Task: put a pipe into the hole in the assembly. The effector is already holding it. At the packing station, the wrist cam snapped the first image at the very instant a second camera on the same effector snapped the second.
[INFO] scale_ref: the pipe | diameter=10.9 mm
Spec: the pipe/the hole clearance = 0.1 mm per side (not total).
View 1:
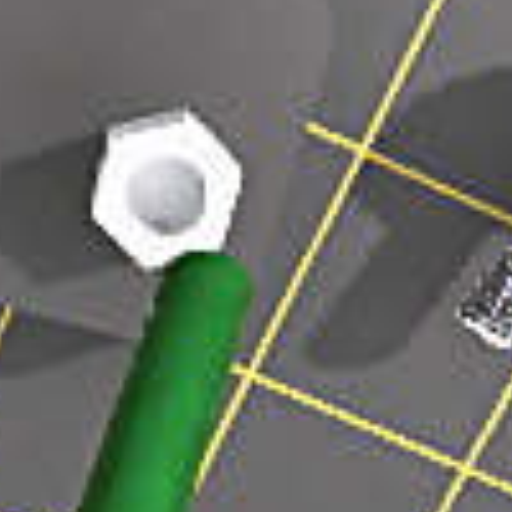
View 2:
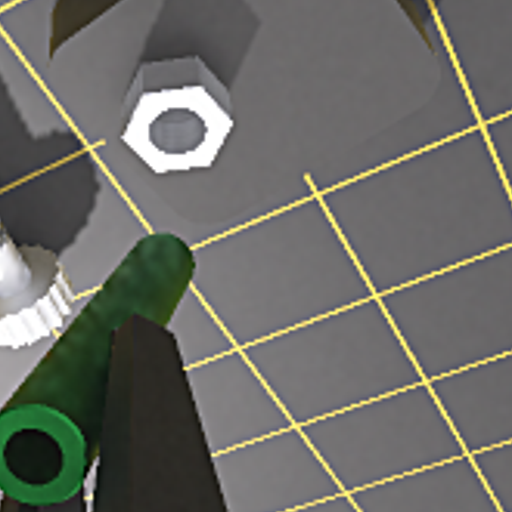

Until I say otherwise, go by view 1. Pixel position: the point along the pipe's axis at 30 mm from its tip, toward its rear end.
x=145, y=473

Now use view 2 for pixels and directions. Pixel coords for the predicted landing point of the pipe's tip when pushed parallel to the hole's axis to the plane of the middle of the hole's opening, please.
x=154, y=136

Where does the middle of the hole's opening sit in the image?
x=177, y=131

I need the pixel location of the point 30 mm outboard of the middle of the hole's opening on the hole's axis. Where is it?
x=186, y=238

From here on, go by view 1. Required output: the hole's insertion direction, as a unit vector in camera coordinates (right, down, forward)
[-0.02, -0.35, 0.94]

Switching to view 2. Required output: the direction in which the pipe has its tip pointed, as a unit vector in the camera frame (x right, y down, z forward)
[0.22, -0.29, 0.93]

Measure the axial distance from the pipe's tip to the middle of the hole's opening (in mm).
35.2 mm

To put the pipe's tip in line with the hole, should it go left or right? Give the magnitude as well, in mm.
Right, 4.4 mm

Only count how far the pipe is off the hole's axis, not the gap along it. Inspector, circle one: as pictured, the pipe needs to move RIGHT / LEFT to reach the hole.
Right

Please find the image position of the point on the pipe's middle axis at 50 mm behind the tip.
x=96, y=363

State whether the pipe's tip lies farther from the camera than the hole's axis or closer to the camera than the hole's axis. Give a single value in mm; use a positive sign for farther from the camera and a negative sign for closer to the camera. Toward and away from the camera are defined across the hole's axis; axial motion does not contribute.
0.6

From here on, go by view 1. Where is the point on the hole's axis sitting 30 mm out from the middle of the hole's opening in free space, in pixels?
x=177, y=250

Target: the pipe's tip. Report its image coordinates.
x=208, y=286

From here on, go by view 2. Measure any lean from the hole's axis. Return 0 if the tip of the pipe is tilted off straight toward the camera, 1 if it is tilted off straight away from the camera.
1

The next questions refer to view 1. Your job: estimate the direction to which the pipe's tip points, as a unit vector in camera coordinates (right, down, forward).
[0.25, -0.72, 0.65]

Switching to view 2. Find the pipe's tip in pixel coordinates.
x=161, y=264

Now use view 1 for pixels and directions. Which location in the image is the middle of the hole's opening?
x=166, y=196

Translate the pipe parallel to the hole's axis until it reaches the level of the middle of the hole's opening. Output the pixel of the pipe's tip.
x=191, y=218

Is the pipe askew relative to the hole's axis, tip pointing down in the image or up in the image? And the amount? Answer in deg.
Up, 26.2 degrees

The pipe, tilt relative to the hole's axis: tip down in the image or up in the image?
Up
